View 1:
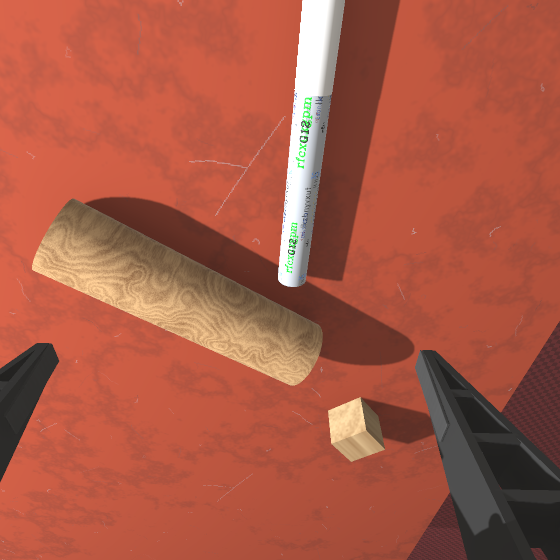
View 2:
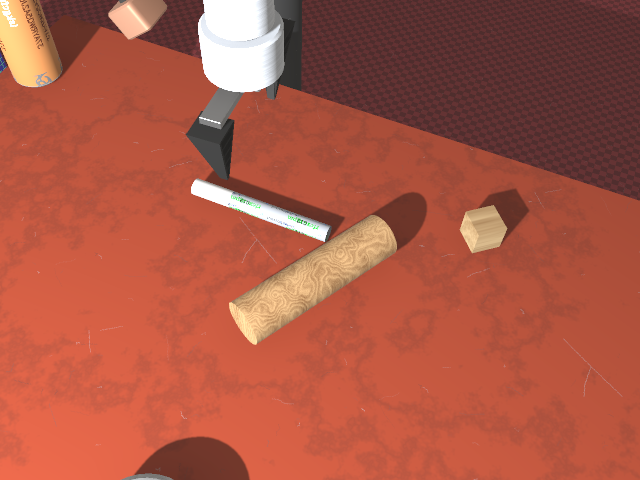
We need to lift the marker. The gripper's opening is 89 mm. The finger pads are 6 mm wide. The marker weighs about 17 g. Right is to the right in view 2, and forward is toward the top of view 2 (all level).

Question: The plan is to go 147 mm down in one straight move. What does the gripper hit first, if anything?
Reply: The table
